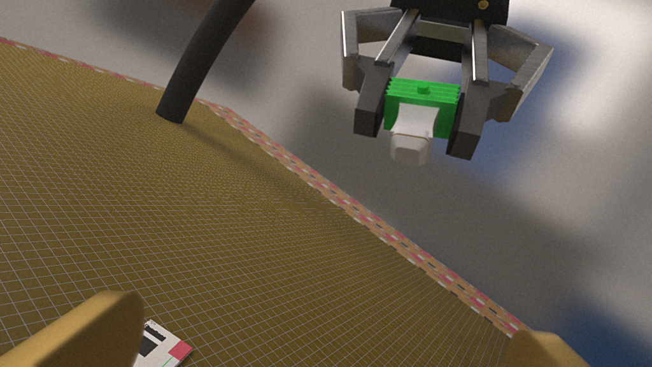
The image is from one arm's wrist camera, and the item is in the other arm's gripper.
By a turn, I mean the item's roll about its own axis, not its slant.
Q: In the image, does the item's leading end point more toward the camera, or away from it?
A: Toward
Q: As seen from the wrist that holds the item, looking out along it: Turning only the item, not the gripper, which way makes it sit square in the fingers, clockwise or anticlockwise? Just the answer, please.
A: Anticlockwise
